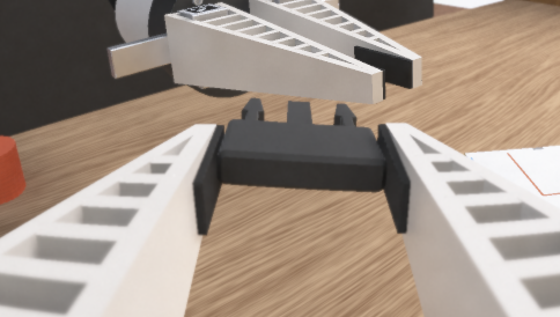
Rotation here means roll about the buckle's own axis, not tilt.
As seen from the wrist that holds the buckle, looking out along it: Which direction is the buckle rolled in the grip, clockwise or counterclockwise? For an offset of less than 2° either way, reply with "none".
clockwise
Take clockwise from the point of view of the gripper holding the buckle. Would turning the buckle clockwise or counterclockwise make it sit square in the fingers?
counterclockwise
